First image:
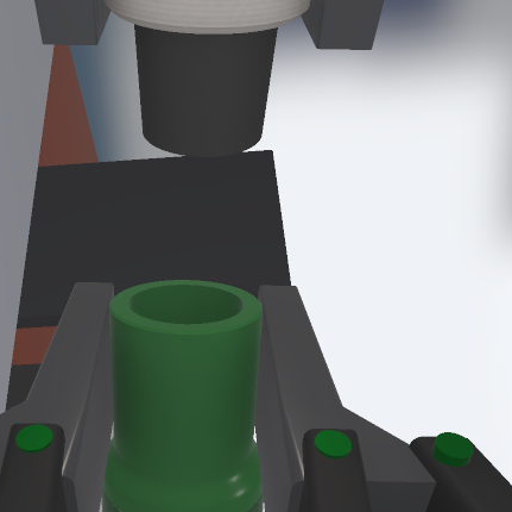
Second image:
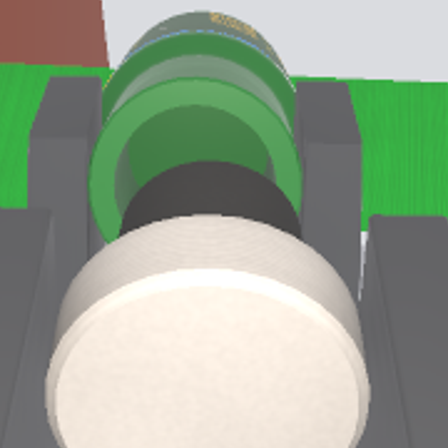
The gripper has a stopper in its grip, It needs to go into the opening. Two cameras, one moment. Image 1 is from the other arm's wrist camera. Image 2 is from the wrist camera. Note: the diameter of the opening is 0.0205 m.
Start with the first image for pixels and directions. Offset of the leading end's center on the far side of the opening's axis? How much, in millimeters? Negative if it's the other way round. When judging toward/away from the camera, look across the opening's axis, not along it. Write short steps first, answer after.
Leading end at x=202, y=130, opening at x=185, y=302
Gap along the axis ≈ 29.0 mm
Pushed straight in, it lands at x=197, y=303
Its miss has a component of 0.1 px toward the camera
Scale that way ≈ 1.91 px/mm
Offset = 0.1 / 1.91 = 0.1 mm
Answer: -0.1
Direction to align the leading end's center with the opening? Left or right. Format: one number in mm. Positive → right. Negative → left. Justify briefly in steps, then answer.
Leading end at x=202, y=130, opening at x=185, y=302
Gap along the axis ≈ 29.0 mm
Pushed straight in, it lands at x=197, y=303
Its miss has a component of 11.8 px right
Scale that way ≈ 5.61 px/mm
Offset = 11.8 / 5.61 = 2.1 mm
Answer: -2.1
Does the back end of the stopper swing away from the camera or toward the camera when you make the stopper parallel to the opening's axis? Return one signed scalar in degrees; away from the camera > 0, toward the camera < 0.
18
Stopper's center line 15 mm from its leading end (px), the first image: x=205, y=28
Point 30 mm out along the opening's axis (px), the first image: x=189, y=124
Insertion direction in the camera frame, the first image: [-0.01, 0.92, 0.40]
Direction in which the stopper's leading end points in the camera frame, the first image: [-0.01, 0.75, 0.67]
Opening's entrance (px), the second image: x=195, y=186
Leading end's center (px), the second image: x=210, y=241
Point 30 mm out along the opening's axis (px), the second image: x=190, y=242
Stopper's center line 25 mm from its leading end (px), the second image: x=207, y=388
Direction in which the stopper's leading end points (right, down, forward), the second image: [0.00, -0.59, 0.81]
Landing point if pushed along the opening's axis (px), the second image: x=211, y=187
